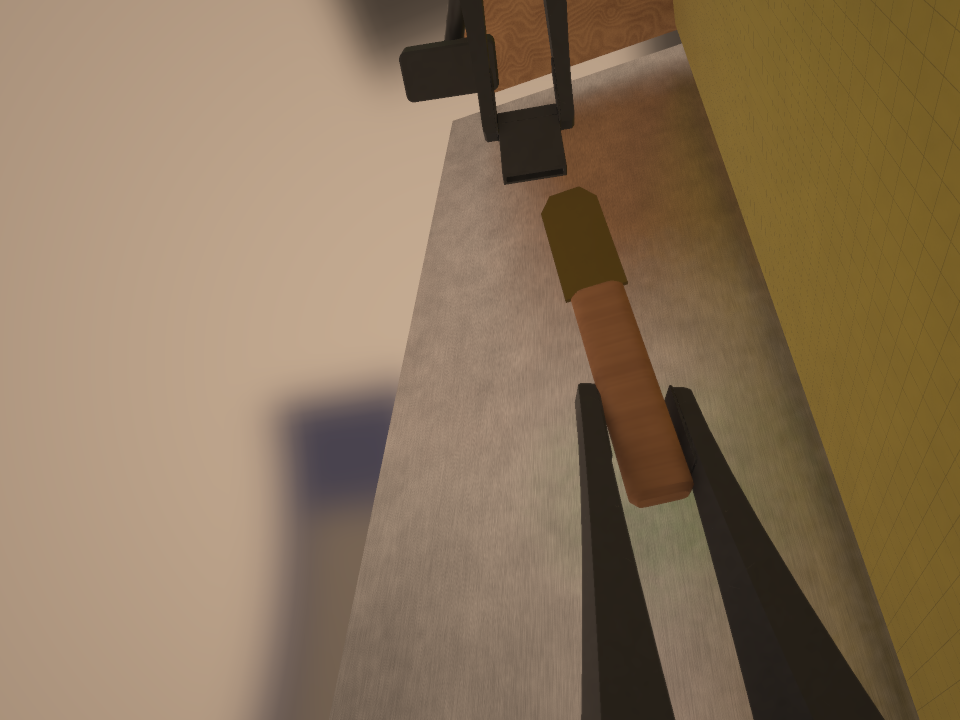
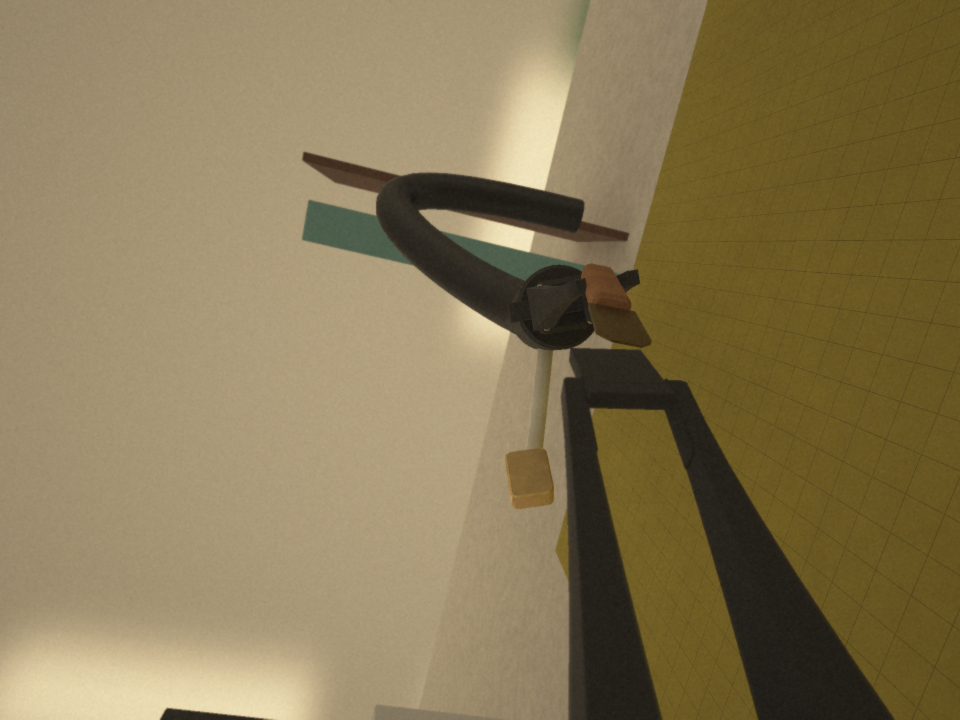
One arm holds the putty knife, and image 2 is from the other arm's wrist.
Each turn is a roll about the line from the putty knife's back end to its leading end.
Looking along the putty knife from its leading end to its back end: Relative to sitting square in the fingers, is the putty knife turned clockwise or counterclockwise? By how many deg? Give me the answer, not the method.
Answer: 18.7 degrees clockwise
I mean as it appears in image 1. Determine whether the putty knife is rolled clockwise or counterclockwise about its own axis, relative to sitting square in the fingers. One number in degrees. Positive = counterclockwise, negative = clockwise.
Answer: +18.7
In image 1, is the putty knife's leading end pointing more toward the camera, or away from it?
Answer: Away
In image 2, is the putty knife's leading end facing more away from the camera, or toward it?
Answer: Toward
